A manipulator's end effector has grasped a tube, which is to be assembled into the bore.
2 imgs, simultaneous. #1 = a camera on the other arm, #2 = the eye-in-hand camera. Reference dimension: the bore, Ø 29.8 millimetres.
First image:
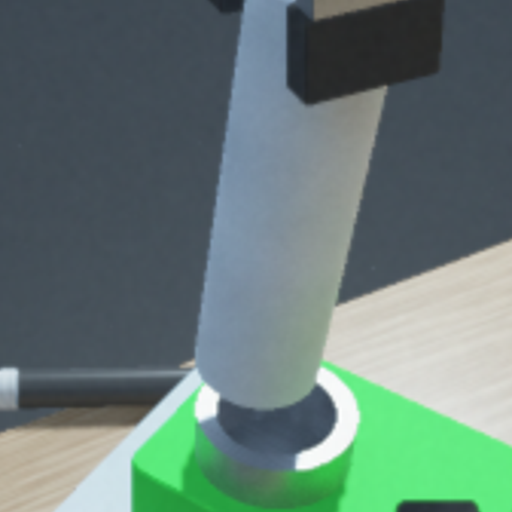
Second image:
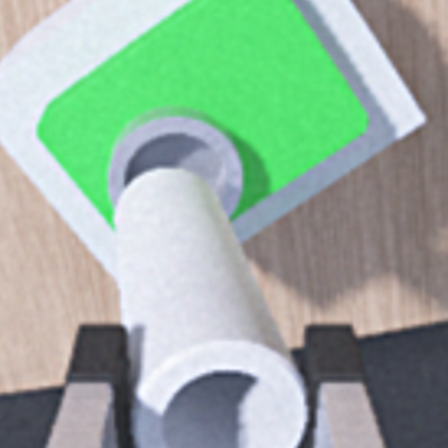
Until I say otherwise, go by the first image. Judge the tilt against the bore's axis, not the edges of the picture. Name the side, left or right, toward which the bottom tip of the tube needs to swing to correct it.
right
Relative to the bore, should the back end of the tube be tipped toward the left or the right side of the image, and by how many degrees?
Toward the left side, 4.5 degrees
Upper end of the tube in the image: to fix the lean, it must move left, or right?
left
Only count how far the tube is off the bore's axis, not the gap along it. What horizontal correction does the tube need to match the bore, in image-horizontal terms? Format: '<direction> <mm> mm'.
right 5.8 mm
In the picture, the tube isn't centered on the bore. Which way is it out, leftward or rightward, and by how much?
Leftward, 5.8 mm
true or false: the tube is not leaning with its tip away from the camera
false
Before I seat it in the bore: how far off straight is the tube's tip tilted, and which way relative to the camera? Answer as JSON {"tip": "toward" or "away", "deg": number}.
{"tip": "away", "deg": 2.2}
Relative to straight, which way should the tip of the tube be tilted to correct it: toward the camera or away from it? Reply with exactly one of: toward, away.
toward
